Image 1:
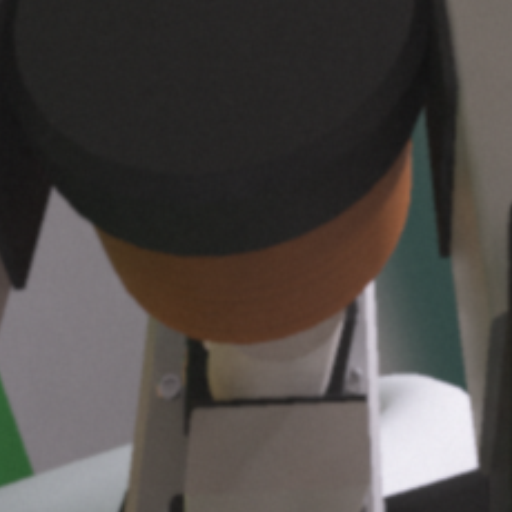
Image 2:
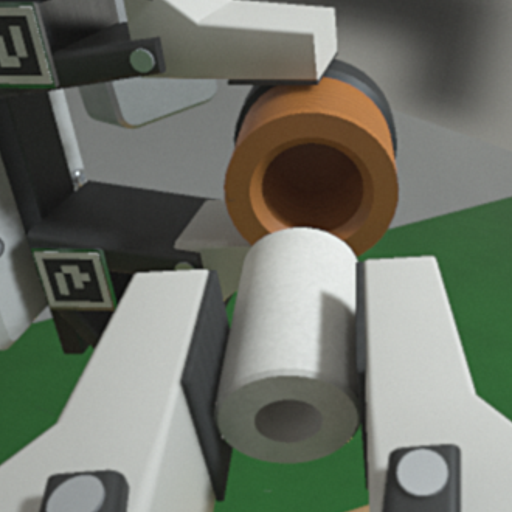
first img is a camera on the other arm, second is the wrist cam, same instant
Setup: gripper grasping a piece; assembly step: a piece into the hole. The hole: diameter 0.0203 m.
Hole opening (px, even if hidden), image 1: (259, 182)
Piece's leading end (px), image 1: (280, 288)
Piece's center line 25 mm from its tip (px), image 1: (271, 358)
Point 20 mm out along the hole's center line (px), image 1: (274, 256)
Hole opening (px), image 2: (312, 194)
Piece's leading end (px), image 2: (301, 273)
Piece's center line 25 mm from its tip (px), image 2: (290, 403)
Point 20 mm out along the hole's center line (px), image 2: (308, 246)
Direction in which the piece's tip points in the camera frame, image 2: [-0.09, -0.56, 0.83]
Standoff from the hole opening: 28 mm
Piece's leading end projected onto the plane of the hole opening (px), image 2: (308, 193)
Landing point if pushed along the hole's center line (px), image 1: (260, 188)
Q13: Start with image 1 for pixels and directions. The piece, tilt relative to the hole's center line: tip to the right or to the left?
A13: Right
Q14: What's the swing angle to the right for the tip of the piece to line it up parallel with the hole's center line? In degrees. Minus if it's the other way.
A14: -8
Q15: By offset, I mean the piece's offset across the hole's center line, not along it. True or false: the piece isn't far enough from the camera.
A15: True
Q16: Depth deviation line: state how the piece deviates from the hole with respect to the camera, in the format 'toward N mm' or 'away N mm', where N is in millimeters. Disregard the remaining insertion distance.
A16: toward 1 mm
